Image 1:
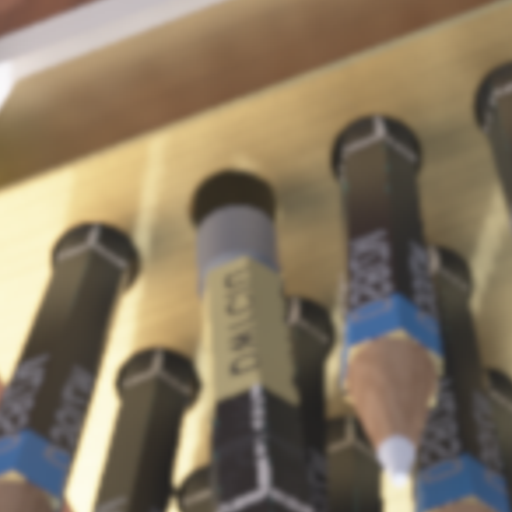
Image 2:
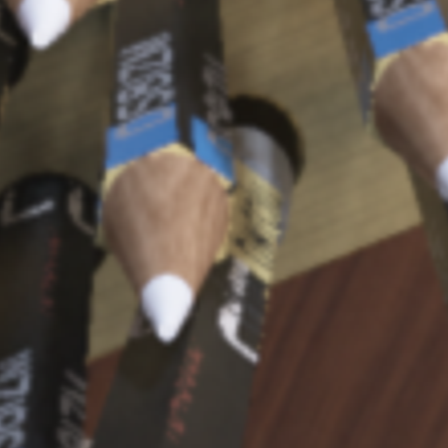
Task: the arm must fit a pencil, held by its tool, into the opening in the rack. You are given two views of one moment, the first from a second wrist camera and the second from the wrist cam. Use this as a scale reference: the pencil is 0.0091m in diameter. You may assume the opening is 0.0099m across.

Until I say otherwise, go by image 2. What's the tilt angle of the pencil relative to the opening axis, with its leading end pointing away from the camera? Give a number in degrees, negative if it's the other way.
+8
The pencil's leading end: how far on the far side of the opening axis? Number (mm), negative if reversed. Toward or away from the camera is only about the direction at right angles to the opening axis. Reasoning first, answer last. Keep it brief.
Image 2: leading end at x=237, y=180, opening at x=242, y=153
Image 1: leading end at x=237, y=237, opening at x=235, y=210
Let g be the gap along the axis, d the offset away from image 2's camera, and s the offset to the right in image 2
s ≈ -0.6 mm
In image 2 it looks 2.0 mm out along the axis: 0.36 g + 0.93 d = 2.0
In image 1 it looks 2.9 mm out along the axis: 0.39 g - 0.89 d + 0.23 s = 2.9
Solving: g = 6.7 mm, d = -0.5 mm
Answer: -0.5
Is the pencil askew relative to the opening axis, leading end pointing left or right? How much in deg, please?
right, 5 degrees
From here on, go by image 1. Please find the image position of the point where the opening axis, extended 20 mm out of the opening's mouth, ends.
x=223, y=284
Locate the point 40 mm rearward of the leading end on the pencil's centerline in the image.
x=256, y=464
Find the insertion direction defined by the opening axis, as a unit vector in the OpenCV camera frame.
[-0.08, -0.37, 0.93]
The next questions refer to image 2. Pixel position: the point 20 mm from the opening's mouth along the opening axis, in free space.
x=251, y=250
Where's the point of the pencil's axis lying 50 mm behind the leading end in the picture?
x=184, y=392
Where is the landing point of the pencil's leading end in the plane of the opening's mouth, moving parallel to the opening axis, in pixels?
x=234, y=149
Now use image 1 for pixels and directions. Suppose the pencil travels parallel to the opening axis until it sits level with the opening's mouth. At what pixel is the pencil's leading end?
x=240, y=213
